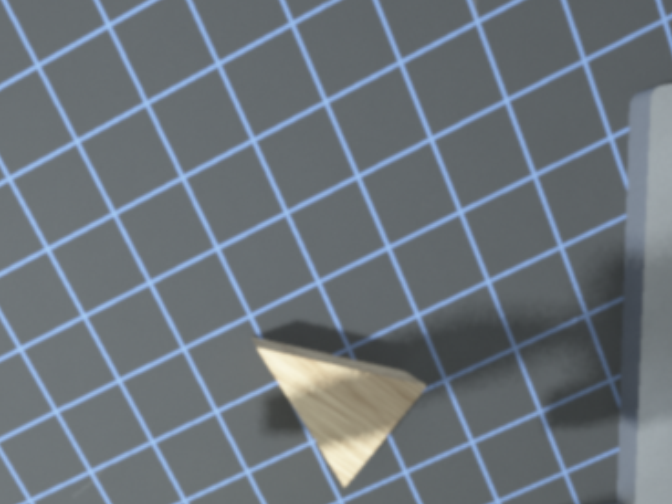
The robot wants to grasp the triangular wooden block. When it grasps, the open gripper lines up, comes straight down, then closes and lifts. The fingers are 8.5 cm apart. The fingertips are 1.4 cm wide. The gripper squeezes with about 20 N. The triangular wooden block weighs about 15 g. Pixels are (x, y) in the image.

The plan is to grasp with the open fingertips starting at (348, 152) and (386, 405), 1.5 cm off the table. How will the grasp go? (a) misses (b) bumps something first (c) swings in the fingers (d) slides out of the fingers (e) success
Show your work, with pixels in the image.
Way in: a finger hits the triangular wooden block at (408, 407).
Answer: b
